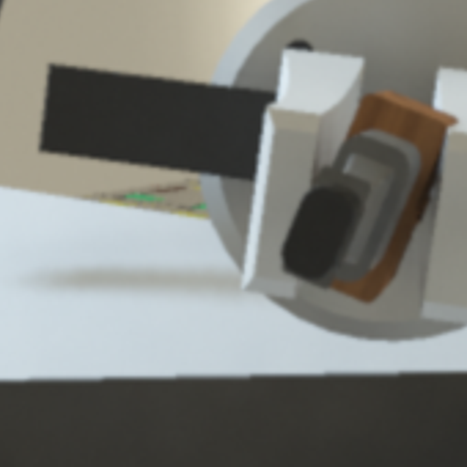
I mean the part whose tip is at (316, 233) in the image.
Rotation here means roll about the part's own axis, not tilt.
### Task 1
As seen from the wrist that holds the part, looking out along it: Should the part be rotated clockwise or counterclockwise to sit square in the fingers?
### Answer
Clockwise
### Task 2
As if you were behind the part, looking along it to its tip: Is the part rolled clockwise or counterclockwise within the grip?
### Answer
Counterclockwise
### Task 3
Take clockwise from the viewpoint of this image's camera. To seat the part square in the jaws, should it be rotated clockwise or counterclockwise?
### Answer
Counterclockwise
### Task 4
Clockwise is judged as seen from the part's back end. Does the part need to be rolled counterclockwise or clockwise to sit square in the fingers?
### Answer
Clockwise
